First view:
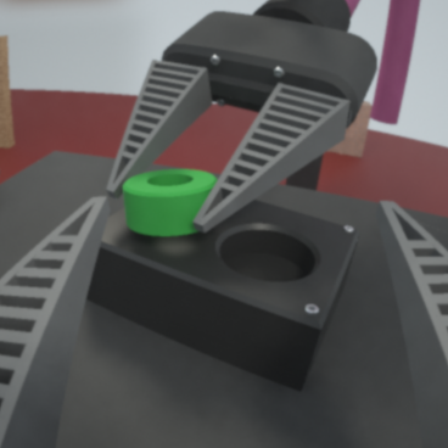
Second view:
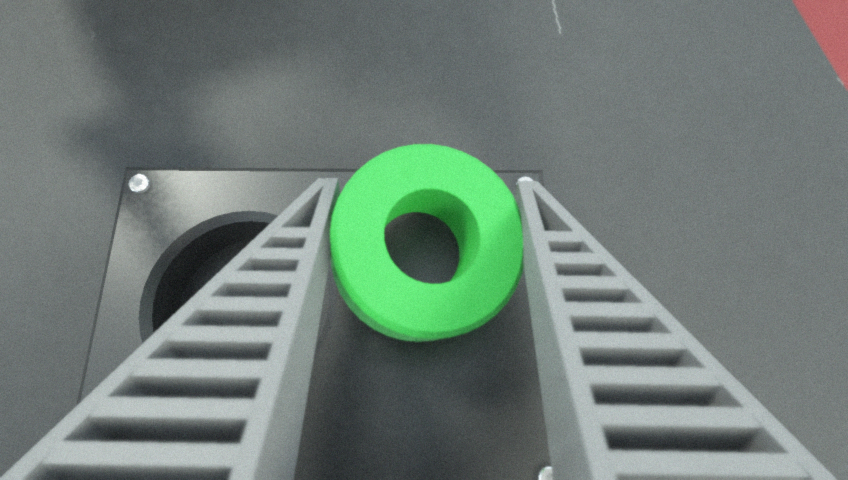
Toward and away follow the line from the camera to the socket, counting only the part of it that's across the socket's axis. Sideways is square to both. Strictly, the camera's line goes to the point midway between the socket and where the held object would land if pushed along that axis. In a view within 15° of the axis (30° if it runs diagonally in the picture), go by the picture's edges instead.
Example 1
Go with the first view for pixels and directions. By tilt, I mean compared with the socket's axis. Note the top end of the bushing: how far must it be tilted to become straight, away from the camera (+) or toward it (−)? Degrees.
-8°

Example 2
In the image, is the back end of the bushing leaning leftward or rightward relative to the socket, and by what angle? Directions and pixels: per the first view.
Leftward, 6°

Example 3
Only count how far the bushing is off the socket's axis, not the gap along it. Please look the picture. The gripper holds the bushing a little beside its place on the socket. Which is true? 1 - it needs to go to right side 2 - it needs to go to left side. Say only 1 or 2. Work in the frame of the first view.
1

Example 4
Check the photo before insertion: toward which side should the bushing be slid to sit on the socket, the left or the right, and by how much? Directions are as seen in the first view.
The right, 40.9 mm

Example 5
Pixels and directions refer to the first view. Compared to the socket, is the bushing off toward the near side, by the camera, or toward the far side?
Toward the far side, 7.9 mm.

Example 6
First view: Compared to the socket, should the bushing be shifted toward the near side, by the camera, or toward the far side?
Toward the near side, 7.9 mm.
